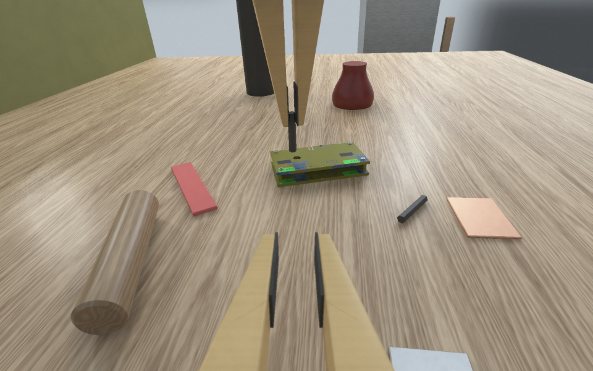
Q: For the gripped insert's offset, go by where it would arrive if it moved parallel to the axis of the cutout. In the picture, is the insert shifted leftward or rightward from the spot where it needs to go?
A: It's shifted leftward.
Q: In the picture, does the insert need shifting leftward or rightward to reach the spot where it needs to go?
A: It needs shifting rightward.
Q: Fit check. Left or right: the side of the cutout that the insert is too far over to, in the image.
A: Left
